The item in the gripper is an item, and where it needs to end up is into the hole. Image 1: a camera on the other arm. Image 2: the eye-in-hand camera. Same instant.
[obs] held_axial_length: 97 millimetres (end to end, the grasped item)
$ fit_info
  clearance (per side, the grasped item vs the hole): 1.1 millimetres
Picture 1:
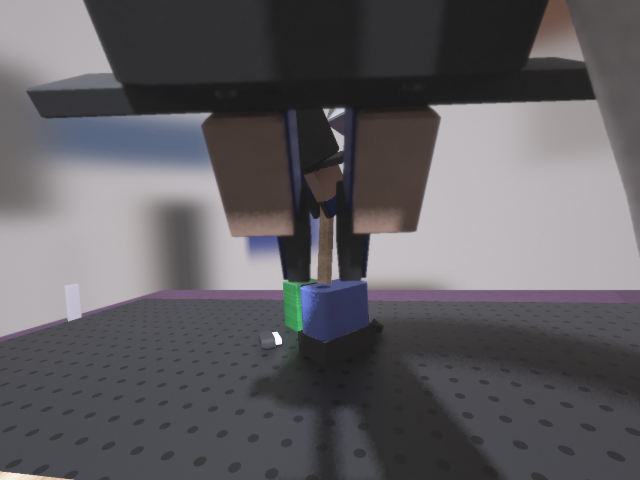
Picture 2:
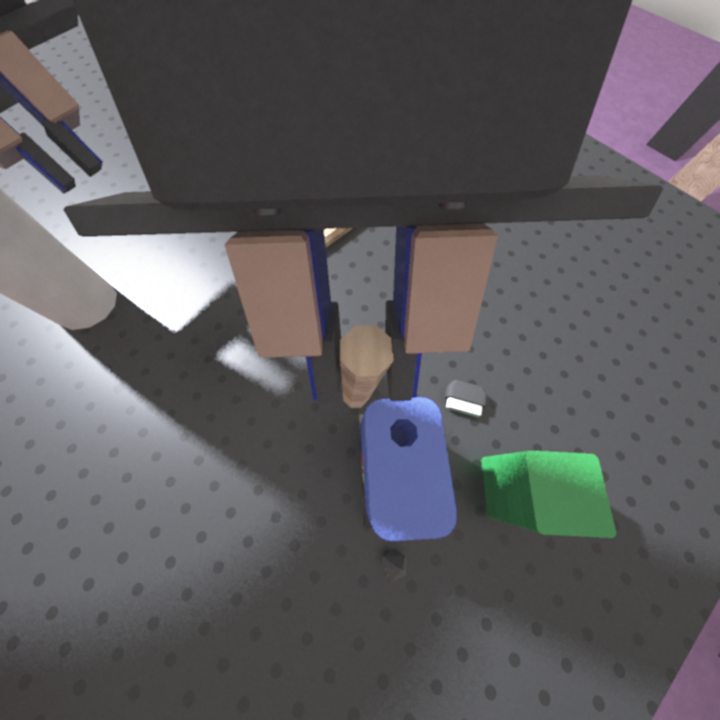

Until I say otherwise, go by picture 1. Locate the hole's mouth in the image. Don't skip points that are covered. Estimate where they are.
(323, 287)

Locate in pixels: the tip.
(324, 283)

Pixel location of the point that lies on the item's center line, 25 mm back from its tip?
(325, 259)

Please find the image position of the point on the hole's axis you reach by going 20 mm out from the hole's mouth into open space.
(322, 270)

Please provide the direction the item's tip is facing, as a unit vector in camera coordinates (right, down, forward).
[-0.04, 1.00, -0.05]

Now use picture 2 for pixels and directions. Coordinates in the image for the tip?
(355, 395)

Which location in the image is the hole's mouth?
(403, 432)

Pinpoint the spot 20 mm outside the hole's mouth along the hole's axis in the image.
(410, 427)

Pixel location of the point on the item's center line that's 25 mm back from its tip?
(357, 388)

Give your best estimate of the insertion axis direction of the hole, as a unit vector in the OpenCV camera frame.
[-0.03, 0.37, 0.93]

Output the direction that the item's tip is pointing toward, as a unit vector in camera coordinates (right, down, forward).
[-0.05, 0.25, 0.97]

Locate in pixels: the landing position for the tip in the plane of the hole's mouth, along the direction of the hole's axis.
(355, 399)

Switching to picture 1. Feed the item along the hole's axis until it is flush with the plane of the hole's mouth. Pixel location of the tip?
(324, 294)

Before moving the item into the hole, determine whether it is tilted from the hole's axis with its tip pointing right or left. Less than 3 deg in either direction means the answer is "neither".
left

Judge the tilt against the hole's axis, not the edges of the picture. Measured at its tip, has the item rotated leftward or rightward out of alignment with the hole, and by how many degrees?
Leftward, 5°

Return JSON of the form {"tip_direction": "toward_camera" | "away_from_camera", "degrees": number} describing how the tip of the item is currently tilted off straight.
{"tip_direction": "toward_camera", "degrees": 5}

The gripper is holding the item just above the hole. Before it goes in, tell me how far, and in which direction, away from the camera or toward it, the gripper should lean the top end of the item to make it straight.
5 degrees, toward the camera

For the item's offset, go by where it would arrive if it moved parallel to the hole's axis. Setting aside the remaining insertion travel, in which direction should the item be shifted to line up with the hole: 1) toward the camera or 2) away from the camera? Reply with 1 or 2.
2

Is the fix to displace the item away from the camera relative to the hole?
Yes

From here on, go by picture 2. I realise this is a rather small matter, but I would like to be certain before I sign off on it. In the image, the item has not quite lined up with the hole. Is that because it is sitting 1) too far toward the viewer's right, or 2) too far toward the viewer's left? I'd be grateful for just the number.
2

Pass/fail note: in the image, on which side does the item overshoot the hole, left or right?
Left
